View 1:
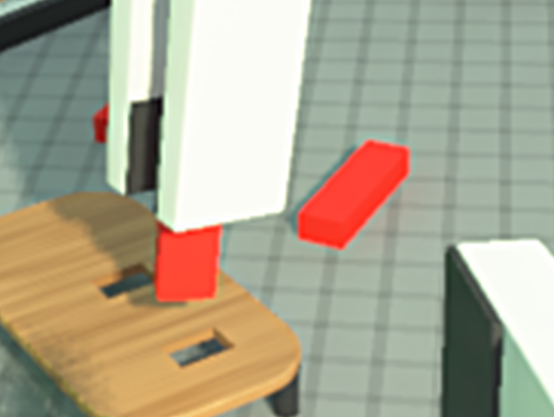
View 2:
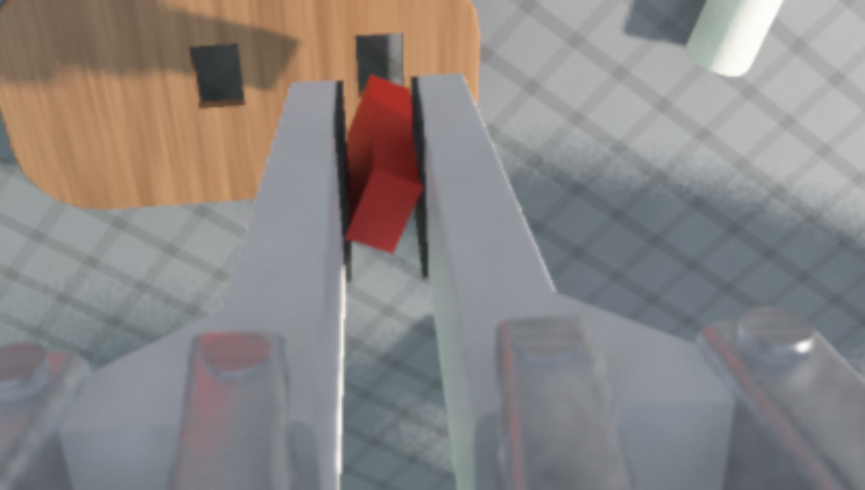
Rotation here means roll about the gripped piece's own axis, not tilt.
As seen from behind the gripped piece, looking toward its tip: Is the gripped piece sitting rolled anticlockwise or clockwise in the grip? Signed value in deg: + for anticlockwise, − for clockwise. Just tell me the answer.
-23

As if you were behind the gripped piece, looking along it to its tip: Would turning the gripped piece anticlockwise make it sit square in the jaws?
yes

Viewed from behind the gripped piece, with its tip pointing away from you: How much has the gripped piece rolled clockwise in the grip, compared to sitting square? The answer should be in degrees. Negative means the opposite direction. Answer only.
23

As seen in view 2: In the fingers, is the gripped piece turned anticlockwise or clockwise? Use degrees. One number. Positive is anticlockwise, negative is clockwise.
-23
